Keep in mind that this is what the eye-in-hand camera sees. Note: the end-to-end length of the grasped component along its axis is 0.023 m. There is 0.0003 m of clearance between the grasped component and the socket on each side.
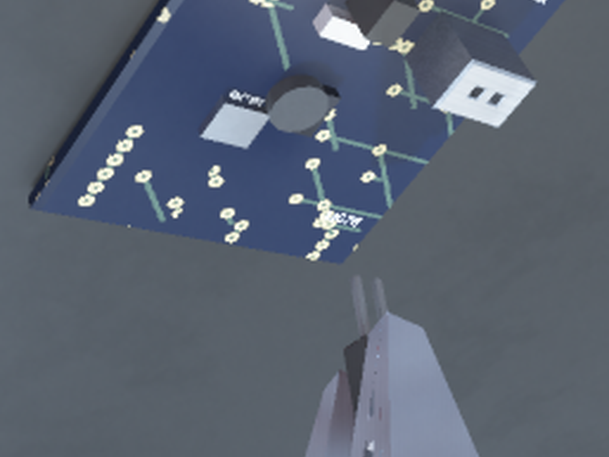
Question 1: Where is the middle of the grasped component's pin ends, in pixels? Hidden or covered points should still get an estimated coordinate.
(365, 278)
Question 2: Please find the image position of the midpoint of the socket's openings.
(486, 96)
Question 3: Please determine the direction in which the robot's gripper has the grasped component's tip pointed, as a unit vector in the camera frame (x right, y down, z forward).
[-0.17, -0.78, 0.60]
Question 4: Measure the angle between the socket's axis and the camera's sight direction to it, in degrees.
52 deg
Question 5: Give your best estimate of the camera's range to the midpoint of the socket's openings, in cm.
13.7 cm
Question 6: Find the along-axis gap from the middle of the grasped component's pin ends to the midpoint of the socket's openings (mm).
2.4 mm
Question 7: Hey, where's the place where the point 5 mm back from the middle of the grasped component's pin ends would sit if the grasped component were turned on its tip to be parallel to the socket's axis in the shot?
(378, 309)
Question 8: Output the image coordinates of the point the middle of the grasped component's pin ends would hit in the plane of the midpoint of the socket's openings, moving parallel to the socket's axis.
(359, 264)
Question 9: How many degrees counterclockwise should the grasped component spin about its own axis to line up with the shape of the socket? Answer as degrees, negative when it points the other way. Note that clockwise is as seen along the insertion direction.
-4
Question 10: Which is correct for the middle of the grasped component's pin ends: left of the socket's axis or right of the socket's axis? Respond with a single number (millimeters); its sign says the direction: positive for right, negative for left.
-24.5
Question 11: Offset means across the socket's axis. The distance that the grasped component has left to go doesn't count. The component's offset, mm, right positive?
-24.5 mm
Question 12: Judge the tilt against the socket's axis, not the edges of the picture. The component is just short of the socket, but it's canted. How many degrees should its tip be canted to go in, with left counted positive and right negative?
+13°
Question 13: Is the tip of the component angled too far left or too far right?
Too far right
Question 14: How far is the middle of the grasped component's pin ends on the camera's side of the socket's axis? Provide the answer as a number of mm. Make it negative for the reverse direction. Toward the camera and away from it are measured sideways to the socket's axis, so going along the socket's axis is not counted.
-19.2
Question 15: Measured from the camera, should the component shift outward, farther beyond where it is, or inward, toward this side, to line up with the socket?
Inward
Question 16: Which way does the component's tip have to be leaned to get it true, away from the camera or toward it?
Away
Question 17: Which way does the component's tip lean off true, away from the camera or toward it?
Toward
